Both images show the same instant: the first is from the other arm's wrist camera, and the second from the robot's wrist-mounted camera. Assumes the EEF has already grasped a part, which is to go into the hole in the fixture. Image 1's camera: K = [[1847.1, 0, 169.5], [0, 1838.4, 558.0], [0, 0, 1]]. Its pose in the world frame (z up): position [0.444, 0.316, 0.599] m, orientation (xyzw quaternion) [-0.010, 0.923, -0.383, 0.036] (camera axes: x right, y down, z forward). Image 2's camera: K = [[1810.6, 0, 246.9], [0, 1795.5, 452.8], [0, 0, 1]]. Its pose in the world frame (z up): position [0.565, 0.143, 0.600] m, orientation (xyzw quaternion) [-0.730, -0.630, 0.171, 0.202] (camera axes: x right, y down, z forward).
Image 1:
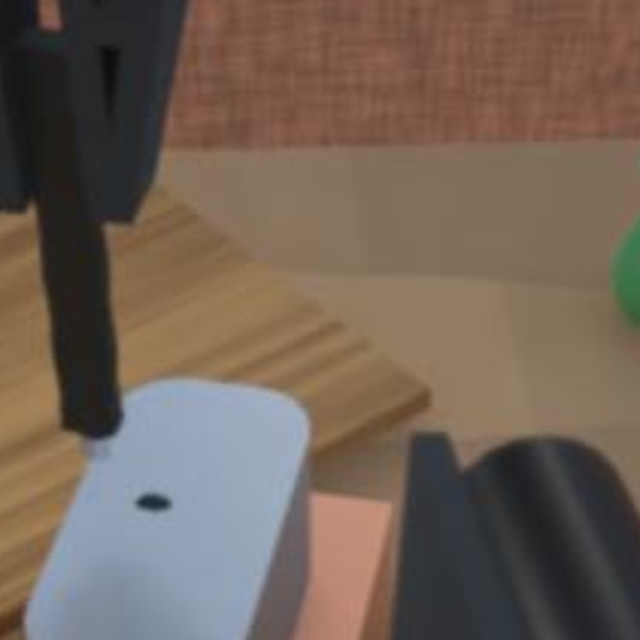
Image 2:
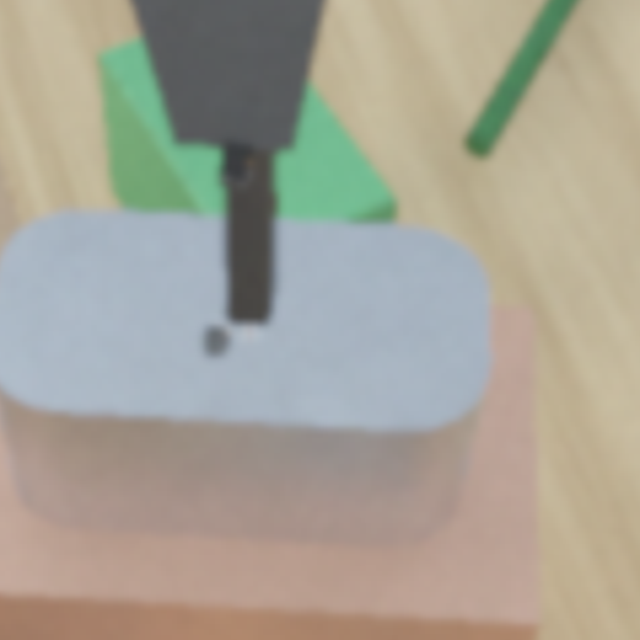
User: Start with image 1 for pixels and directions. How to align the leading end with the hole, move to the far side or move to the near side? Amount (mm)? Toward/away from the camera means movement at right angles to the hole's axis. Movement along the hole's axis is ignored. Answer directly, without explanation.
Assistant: far side, 1.9 mm

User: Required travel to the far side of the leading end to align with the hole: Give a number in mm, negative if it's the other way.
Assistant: 1.9

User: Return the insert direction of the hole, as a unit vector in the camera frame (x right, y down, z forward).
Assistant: [0.06, 0.71, 0.70]

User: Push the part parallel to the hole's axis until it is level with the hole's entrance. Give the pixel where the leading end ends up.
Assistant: [103, 517]

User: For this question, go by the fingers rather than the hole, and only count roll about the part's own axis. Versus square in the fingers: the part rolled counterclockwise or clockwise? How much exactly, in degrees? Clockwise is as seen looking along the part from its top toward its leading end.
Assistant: Unclear from this view: somewhere between 11° clockwise and 22° counterclockwise. I'd look again from closer, or from another side.

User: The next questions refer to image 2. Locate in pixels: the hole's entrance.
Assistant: [215, 339]

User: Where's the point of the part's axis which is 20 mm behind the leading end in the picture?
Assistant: [250, 191]

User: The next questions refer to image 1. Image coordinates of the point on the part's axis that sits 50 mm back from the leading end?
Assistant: [52, 62]

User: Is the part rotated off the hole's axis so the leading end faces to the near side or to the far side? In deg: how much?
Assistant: near side, 1°

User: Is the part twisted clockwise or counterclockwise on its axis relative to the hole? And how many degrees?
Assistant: Hard to tell from this view: probably between 19° clockwise and 14° counterclockwise. I'd look again from closer, or from another side.

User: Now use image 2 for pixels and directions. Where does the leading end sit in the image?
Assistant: [251, 325]

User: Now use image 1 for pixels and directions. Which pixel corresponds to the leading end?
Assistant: [96, 453]

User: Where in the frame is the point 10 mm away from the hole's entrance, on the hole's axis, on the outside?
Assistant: [147, 439]

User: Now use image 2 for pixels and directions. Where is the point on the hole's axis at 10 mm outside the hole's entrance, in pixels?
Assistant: [214, 281]

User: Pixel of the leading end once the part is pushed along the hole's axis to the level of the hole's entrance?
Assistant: [250, 383]

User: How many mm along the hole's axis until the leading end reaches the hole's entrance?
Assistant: 10.2 mm

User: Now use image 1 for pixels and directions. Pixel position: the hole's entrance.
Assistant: [153, 501]

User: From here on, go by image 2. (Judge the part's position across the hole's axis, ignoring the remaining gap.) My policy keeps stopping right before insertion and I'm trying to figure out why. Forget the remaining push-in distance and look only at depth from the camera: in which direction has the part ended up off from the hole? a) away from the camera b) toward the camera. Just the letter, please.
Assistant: b
